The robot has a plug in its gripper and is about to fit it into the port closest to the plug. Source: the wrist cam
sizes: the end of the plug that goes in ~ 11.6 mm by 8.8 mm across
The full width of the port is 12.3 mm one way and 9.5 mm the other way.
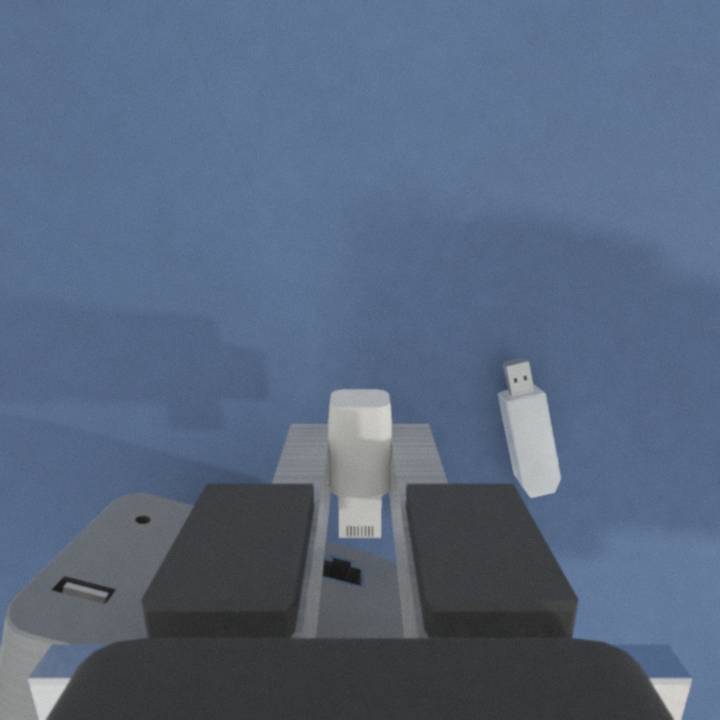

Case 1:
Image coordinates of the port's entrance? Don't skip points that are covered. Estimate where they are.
(340, 572)
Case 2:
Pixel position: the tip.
(359, 530)
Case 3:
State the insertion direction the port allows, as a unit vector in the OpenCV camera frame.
[-0.28, 0.94, 0.22]
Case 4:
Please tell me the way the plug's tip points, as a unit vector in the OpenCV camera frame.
[0.00, 0.95, 0.30]
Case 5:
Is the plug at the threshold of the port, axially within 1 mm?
no
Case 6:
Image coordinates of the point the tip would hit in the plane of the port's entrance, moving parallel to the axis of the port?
(346, 572)
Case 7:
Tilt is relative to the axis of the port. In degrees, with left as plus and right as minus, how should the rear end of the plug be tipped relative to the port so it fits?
-15.2°
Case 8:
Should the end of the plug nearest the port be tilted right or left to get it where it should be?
left
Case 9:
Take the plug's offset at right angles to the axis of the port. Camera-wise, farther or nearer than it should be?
Farther
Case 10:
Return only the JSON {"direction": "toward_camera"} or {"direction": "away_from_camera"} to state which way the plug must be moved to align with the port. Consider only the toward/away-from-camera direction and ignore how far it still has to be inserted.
{"direction": "toward_camera"}
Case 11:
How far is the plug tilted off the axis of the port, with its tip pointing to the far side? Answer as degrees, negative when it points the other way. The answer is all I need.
7.2
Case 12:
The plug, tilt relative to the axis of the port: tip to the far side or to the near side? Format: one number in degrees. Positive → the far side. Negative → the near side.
7.2
